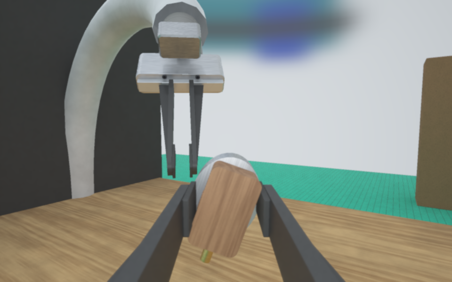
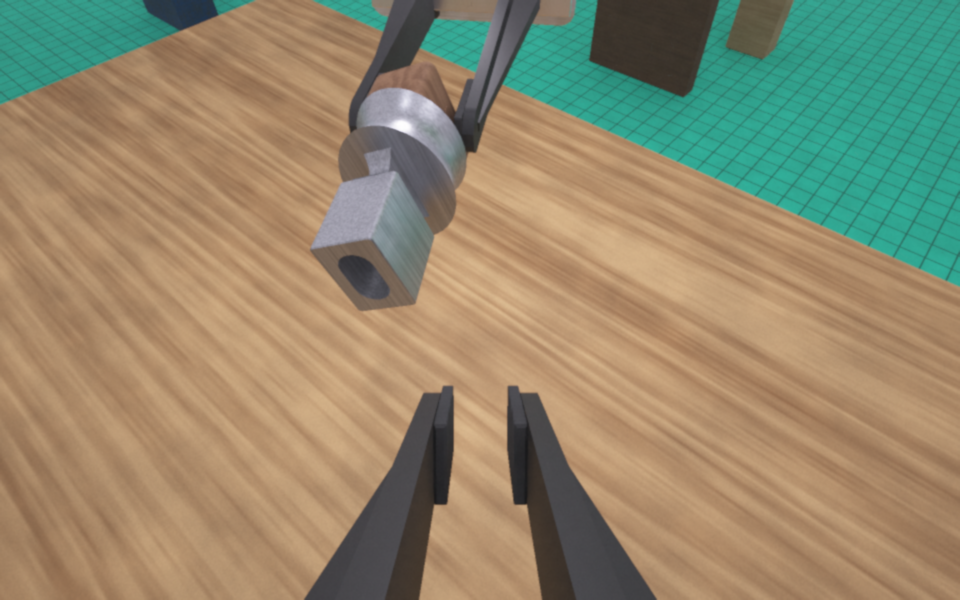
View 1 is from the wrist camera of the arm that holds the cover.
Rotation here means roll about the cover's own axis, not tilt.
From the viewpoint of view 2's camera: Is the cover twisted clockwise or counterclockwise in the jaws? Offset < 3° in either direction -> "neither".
counterclockwise

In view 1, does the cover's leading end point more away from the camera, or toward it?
away
